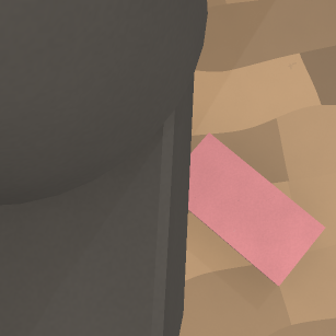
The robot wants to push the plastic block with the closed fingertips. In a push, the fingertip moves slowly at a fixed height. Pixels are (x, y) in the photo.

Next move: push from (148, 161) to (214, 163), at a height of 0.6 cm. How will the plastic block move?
It slides, and turns clockwise by about 15° (seen from above).
